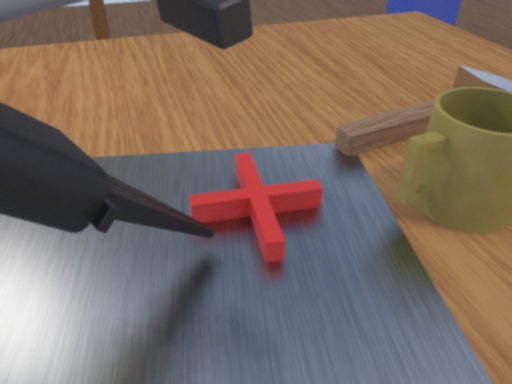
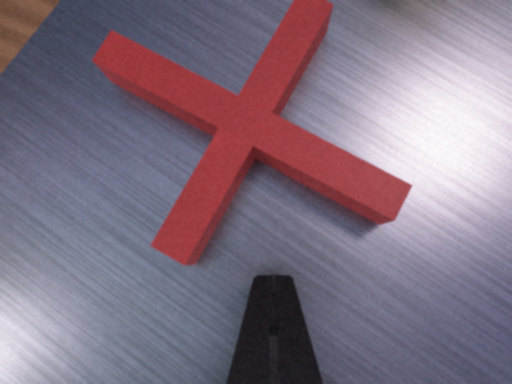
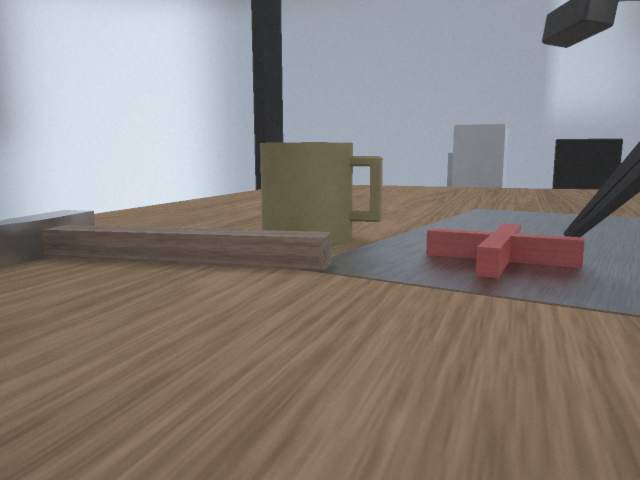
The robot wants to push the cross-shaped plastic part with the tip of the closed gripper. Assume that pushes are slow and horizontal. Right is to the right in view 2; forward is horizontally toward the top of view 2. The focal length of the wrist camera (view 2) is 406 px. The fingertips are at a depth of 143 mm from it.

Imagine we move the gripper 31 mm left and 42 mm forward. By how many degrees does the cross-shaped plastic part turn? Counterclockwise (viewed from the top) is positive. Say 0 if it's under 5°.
-22

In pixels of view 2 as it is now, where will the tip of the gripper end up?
(187, 162)

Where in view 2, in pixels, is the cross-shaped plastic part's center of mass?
(247, 128)
